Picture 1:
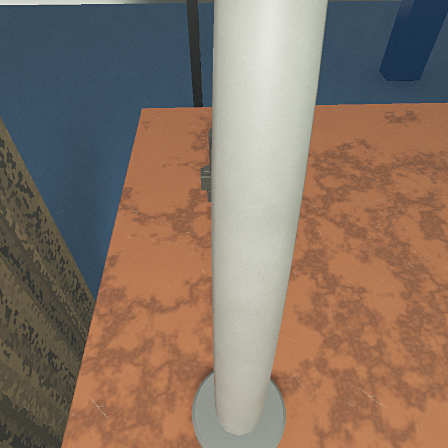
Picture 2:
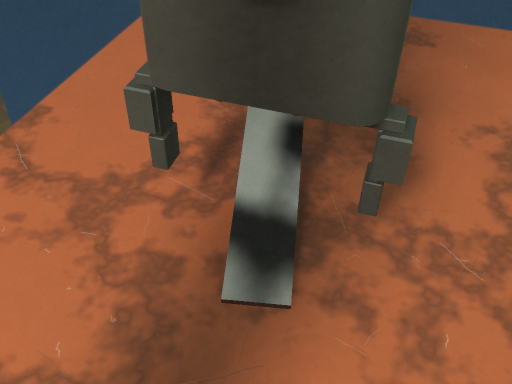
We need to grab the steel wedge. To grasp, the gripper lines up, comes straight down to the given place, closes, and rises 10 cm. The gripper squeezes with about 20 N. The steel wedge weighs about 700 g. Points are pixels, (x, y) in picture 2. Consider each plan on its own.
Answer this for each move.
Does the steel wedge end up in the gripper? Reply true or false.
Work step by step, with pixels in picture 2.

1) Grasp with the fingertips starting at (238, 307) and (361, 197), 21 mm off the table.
Way in: clear.
Between the pads: nothing. They close 10 mm short of it.
Answer: false

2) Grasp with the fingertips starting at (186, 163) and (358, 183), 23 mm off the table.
Way in: clear.
The fingers overlap it by 6 mm from their tips.
Width at the pads: 35 mm
Once gripped, the pads press on it head-on.
Weight: about 700 g
Center of mass: (269, 183), 1 mm horizontally from the middle of where it's gripped
The pads can hold that.
Answer: true

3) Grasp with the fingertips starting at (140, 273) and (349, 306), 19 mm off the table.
Way in: clear.
Between the pads: nothing. They close 15 mm short of it.
Answer: false
